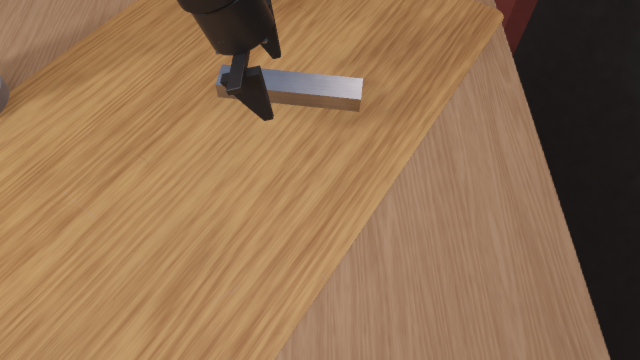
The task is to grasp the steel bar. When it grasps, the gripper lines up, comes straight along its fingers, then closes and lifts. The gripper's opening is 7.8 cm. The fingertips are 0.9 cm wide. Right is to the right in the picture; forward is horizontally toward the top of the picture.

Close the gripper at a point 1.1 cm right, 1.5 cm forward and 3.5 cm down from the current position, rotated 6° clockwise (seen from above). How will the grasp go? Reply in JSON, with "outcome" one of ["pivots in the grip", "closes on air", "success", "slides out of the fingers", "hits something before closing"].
{"outcome": "success"}
